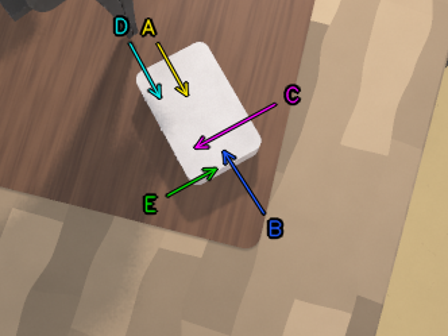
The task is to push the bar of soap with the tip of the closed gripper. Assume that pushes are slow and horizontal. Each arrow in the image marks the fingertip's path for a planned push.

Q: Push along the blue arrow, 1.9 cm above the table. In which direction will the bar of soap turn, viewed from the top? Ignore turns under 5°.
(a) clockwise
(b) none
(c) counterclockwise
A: b
